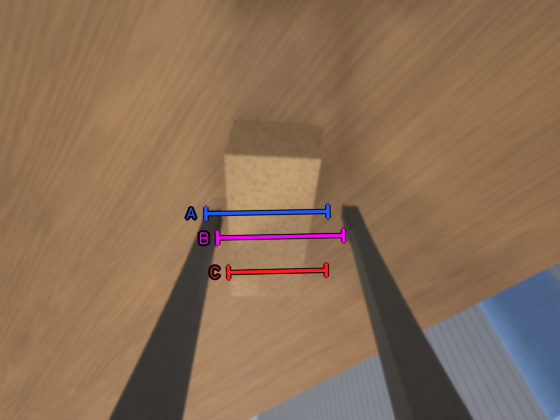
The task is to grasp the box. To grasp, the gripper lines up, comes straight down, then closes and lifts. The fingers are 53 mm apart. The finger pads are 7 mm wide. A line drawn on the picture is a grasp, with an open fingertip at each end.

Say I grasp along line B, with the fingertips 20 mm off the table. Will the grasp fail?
No.
